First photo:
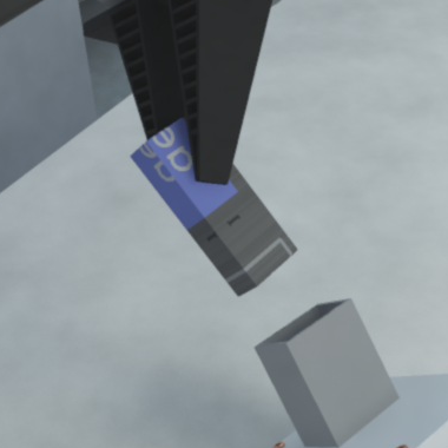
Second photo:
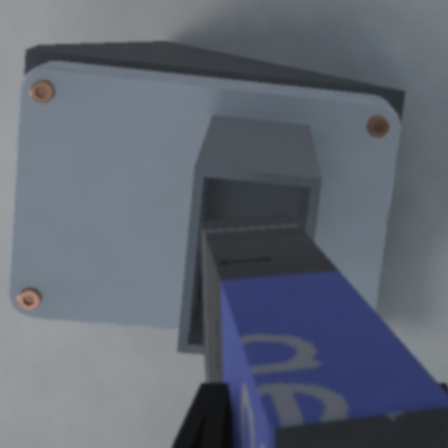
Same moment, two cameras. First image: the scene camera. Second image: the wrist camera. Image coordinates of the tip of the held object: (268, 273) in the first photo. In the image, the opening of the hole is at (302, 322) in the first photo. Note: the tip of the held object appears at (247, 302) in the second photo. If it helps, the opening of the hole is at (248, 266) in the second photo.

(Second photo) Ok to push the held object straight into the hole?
No. Tilt the held object's back end 8° left and 7° away from the camera, pivoting on its tip. Twist it 7° clockwise, as seen from its back end. Move the held object 4 mm away from the camera. Then slide it straight in.
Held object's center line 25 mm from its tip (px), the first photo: (227, 218)
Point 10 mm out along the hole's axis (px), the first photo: (290, 298)
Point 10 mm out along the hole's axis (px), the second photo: (246, 290)
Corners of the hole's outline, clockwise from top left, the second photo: (203, 176), (311, 187), (290, 352), (187, 344)
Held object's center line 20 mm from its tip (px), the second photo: (268, 354)
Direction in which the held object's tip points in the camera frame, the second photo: [-0.22, -0.06, 0.97]
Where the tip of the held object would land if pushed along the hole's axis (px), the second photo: (250, 246)
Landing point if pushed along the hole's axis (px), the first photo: (295, 327)
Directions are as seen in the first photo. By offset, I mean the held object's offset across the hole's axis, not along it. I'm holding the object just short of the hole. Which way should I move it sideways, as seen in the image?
Right.
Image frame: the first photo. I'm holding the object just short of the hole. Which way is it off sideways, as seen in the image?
Left.
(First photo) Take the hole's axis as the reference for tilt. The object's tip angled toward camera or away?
toward
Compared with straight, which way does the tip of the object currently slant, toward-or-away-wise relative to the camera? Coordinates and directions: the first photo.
Toward the camera
